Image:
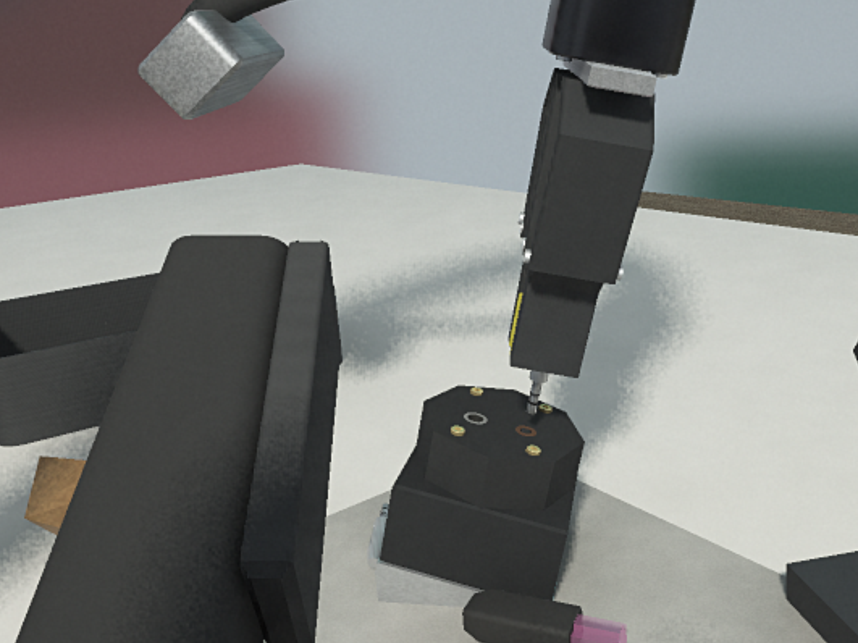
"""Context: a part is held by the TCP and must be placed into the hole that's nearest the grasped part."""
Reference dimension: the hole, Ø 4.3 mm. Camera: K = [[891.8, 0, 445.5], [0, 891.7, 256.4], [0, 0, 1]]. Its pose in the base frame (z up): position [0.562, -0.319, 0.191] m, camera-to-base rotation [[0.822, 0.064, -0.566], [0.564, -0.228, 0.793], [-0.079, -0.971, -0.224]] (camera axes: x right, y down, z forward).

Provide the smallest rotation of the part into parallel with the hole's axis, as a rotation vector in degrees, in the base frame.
[-4, -2, 1]
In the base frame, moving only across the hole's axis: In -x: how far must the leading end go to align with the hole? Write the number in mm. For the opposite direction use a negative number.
0.8
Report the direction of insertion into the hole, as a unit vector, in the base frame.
[-0.23, -0.09, -0.97]
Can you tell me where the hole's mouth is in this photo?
(526, 431)
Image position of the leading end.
(530, 412)
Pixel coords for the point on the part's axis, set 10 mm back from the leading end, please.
(536, 388)
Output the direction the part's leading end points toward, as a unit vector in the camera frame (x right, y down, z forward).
[-0.16, 0.92, 0.35]
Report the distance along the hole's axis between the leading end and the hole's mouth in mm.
8.1 mm
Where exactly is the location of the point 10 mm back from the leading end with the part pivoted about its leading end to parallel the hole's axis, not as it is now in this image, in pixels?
(536, 387)
